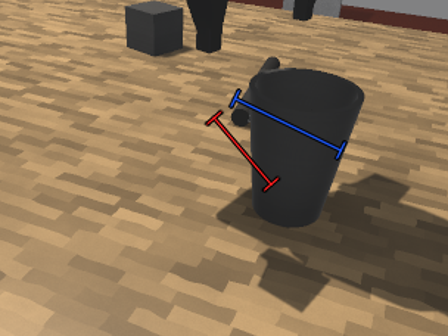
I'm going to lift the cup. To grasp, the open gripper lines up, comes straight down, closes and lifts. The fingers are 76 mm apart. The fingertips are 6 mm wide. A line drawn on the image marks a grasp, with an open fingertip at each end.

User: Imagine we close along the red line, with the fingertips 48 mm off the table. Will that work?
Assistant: No.
